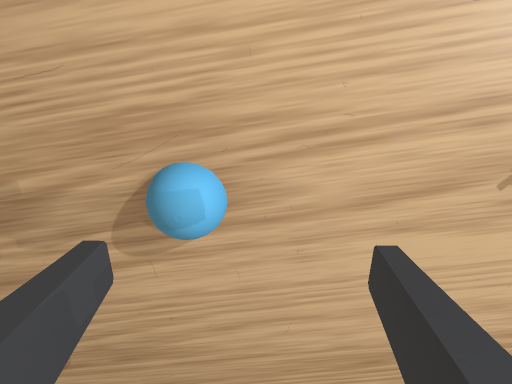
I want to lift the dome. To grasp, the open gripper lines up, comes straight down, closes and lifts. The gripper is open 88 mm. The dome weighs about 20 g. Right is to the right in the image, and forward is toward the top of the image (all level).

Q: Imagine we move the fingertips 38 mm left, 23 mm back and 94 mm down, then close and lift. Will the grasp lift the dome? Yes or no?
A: Yes
